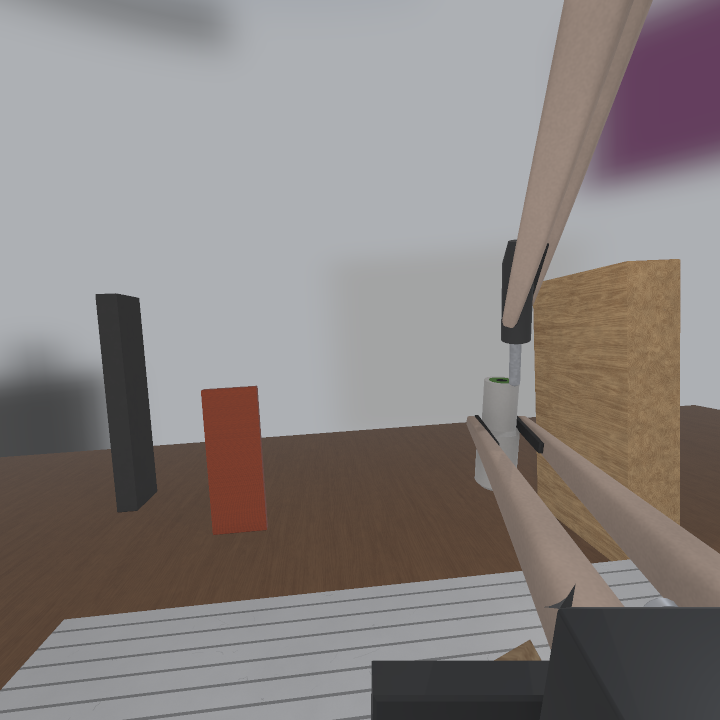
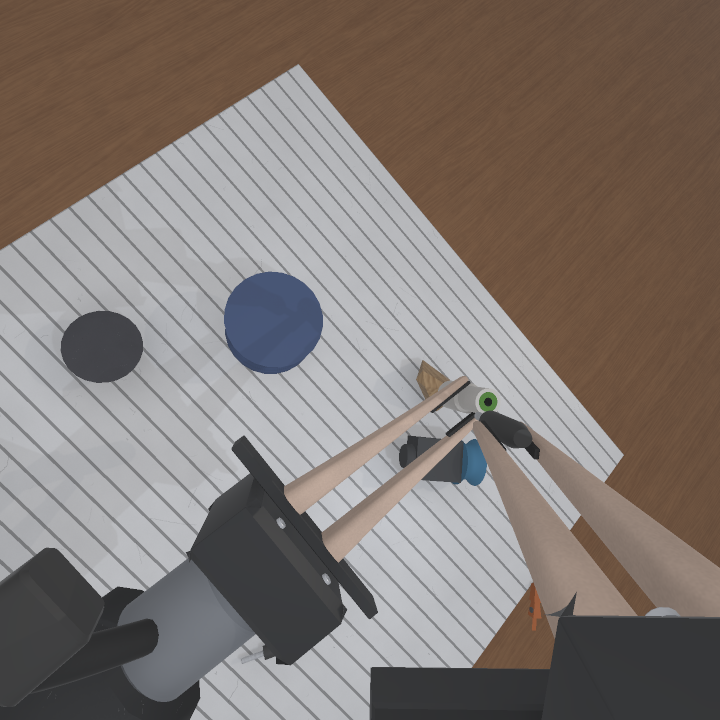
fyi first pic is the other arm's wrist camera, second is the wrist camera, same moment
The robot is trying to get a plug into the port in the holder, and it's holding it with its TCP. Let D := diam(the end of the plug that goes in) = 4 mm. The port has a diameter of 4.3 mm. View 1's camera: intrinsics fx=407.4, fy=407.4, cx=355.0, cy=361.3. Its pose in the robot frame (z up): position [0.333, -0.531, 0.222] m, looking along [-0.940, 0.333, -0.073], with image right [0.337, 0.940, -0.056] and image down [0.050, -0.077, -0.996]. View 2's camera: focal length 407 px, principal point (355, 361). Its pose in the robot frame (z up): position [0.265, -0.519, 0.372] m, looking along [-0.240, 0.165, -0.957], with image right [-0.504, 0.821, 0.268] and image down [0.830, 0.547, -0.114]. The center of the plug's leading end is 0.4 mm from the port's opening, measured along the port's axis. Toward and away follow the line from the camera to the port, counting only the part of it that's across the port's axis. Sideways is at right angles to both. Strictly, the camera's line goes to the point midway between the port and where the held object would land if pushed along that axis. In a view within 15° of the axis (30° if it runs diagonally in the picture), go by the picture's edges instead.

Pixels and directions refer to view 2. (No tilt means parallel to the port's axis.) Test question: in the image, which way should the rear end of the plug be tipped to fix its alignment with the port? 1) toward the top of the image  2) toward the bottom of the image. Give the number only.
1
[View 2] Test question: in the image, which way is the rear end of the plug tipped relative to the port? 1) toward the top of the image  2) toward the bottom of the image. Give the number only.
2
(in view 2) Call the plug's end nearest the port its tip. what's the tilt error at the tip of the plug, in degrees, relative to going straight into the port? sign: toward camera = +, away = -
-10.9°
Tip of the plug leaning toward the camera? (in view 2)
No
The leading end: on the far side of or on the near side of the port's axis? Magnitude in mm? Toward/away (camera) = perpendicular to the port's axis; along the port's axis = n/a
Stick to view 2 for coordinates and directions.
near side, 3.8 mm
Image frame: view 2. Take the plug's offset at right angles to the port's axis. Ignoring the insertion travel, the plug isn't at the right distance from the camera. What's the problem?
It's too close to the camera.
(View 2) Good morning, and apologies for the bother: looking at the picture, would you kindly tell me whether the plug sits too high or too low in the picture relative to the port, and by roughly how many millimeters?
Too low, by 7.5 mm
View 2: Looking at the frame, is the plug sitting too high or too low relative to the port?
Too low
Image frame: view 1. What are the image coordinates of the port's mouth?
(501, 380)
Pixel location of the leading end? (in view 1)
(514, 384)
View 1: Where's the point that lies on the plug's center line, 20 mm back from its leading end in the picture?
(515, 334)
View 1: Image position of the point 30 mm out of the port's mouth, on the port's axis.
(506, 304)
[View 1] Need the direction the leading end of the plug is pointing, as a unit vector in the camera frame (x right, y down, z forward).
[0.11, 0.92, 0.36]
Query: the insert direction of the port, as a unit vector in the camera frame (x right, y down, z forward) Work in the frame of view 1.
[0.01, 0.98, 0.20]
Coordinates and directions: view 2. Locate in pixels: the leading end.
(478, 415)
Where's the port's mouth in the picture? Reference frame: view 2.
(488, 402)
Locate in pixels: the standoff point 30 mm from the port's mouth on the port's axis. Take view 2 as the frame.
(525, 409)
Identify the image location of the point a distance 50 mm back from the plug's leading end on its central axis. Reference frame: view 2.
(520, 437)
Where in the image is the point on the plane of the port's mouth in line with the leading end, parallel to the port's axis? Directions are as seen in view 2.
(477, 415)
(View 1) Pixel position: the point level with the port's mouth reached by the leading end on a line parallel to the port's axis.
(514, 385)
